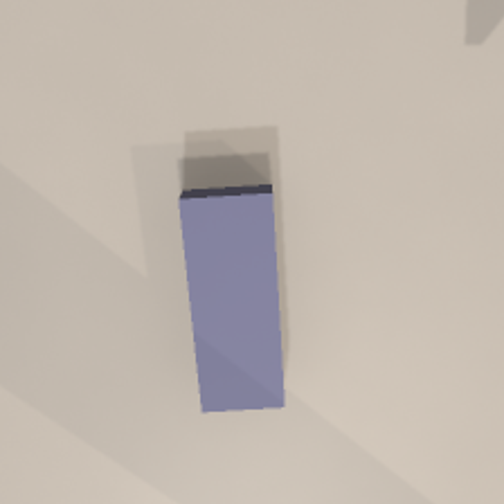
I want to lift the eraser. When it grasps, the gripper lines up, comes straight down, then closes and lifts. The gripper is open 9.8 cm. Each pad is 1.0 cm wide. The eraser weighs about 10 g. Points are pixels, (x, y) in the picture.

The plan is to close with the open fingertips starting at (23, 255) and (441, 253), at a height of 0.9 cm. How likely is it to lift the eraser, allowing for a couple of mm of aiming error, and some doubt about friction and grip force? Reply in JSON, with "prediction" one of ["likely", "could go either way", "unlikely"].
{"prediction": "could go either way"}
